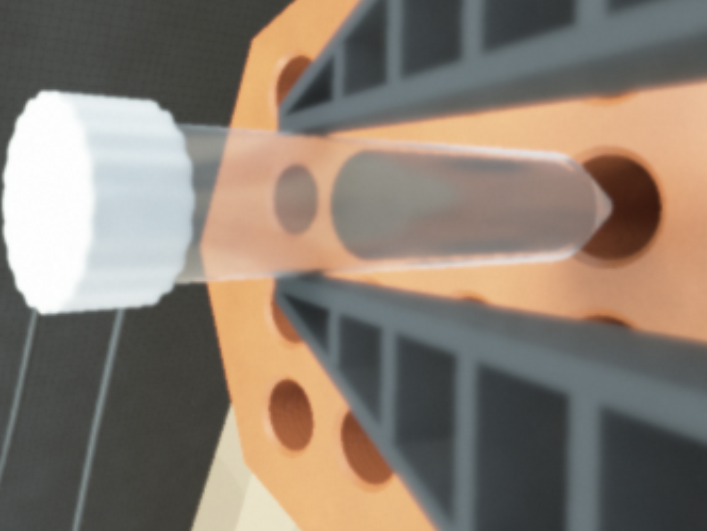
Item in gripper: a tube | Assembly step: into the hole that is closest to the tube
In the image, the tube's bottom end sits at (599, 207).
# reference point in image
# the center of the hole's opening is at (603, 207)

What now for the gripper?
It's lined up and straight, so push it straight in.
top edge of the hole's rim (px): (604, 154)
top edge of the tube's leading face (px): (599, 194)
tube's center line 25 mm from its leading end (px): (525, 206)
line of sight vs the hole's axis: 30°
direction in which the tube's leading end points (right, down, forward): [0.82, 0.01, 0.58]
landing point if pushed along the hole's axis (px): (603, 207)
